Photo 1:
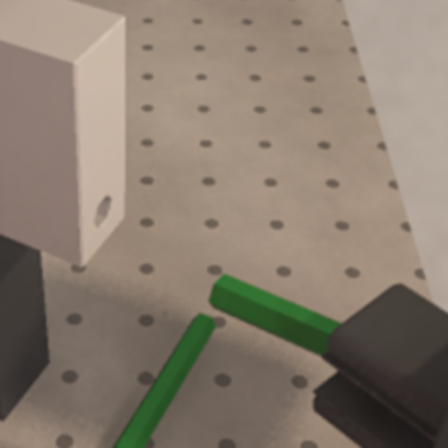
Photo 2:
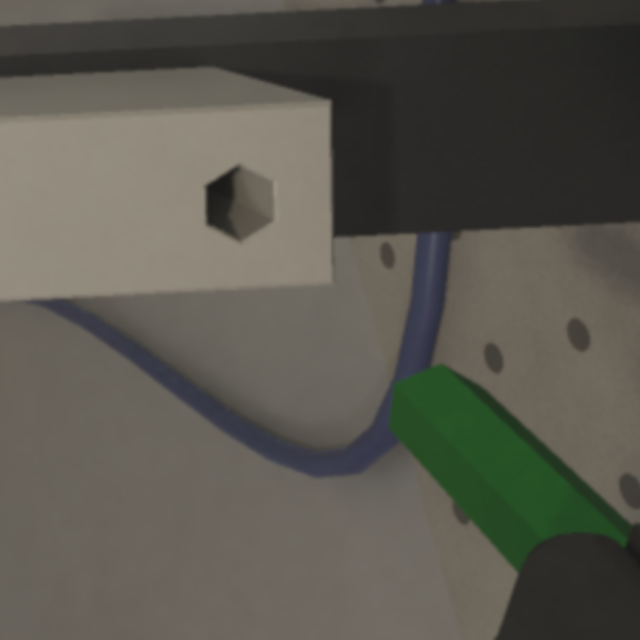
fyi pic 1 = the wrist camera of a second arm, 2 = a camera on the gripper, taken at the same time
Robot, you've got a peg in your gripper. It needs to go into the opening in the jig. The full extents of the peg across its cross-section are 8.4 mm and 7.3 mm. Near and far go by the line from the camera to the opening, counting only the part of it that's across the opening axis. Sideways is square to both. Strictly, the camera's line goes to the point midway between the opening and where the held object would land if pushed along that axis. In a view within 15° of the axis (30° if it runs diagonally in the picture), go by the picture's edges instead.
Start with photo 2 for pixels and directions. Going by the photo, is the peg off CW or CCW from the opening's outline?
It's off 3° CW.

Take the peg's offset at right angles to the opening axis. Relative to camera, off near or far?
Far

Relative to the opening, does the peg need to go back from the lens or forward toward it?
Forward toward the lens, 5.1 mm.

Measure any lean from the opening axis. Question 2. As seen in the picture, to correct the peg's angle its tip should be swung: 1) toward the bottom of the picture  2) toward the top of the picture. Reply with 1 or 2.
1

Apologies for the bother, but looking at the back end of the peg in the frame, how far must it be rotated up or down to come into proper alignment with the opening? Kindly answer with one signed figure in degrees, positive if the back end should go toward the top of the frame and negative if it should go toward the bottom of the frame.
+10°

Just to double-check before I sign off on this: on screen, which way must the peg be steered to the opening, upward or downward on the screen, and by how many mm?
Upward, 8.4 mm

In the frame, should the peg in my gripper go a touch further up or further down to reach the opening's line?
up
